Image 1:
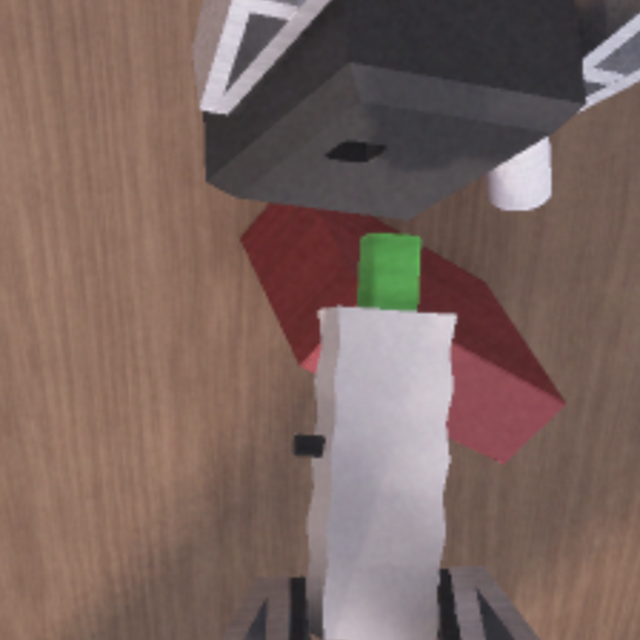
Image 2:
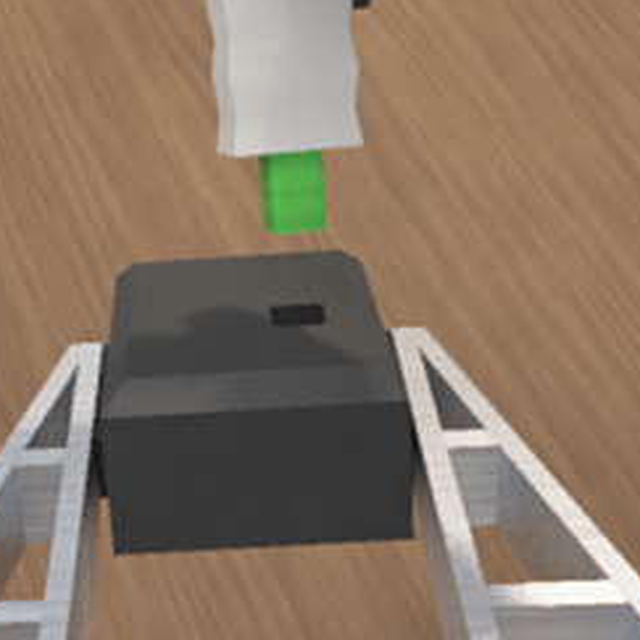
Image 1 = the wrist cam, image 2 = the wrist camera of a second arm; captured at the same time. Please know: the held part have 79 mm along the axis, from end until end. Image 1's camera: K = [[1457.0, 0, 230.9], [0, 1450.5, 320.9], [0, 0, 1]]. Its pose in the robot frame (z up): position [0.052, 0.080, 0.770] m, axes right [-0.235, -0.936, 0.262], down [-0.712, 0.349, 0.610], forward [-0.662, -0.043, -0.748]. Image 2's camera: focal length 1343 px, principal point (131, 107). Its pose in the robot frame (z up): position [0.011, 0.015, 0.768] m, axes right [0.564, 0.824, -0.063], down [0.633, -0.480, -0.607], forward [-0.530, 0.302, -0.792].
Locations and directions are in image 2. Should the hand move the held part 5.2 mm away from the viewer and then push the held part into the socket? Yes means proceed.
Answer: No. Swing the held part's tail end 13° toward the viewer, pivoting on its tip. Turn it 12° clockwise, as seen from its tail end. Then make that move, and slide it straight in.
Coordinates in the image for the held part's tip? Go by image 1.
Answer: (390, 236)
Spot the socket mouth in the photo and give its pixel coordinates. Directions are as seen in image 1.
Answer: (355, 152)
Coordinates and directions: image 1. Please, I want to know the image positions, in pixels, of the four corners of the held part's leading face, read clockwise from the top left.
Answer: (358, 237), (374, 232), (423, 236), (406, 241)
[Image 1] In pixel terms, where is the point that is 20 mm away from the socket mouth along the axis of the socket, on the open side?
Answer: (367, 345)
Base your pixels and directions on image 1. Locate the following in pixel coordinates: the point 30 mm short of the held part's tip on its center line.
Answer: (374, 553)
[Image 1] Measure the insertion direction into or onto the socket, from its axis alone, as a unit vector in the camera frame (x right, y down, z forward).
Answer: [-0.04, -0.96, 0.27]
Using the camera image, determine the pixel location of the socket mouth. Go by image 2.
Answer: (297, 314)
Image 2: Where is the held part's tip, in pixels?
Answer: (294, 229)
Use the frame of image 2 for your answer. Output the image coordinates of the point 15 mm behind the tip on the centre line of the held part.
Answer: (282, 61)
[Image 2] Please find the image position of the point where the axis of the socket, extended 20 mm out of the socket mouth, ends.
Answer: (286, 112)
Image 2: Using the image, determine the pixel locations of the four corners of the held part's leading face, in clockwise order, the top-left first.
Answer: (261, 228), (313, 223), (329, 229), (275, 235)
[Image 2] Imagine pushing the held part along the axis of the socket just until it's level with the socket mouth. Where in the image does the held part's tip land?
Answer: (300, 338)
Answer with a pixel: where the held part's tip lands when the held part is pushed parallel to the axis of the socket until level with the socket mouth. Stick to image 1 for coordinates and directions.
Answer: (383, 133)
